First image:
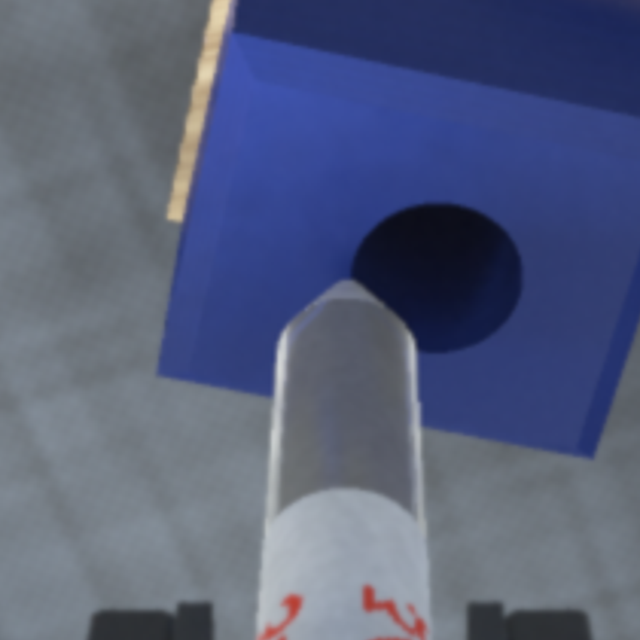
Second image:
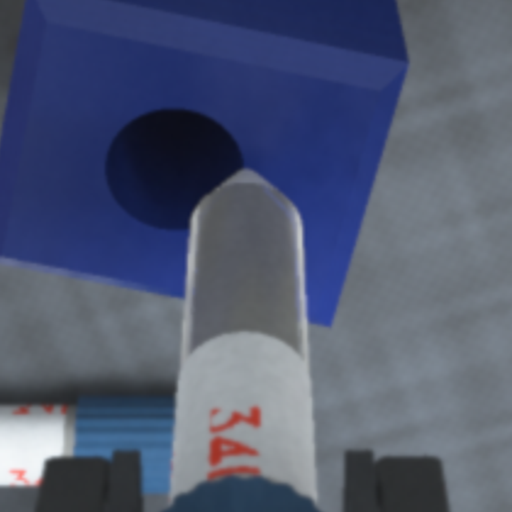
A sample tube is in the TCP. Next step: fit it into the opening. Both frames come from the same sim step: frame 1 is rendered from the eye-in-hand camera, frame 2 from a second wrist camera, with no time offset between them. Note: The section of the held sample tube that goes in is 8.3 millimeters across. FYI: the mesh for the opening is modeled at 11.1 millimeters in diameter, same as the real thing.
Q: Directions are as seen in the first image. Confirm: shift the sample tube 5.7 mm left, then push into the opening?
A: No. That move goes the wrong way. Shift the sample tube 5.7 mm right. Then push it straight in.
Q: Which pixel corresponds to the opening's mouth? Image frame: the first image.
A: (436, 279)
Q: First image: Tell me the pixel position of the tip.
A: (347, 294)
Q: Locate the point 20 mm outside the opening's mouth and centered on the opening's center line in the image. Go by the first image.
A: (450, 463)
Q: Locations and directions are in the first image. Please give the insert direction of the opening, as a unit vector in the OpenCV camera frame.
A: [0.00, -0.40, 0.92]
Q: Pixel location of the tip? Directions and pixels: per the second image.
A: (246, 181)
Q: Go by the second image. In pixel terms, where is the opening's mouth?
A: (174, 170)
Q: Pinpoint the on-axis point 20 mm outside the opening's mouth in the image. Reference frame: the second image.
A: (160, 315)
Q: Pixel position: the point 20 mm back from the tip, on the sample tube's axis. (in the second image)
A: (245, 330)
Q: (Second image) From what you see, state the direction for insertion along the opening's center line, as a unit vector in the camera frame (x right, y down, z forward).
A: [0.00, -0.40, 0.92]
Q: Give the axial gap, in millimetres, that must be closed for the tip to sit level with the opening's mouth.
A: 1.8 mm
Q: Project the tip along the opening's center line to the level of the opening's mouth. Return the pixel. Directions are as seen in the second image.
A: (246, 169)
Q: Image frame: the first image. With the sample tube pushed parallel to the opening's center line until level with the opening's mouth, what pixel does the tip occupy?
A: (347, 279)
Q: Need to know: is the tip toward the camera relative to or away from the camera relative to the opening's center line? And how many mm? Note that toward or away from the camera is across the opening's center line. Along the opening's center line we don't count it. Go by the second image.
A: 0.4 mm toward
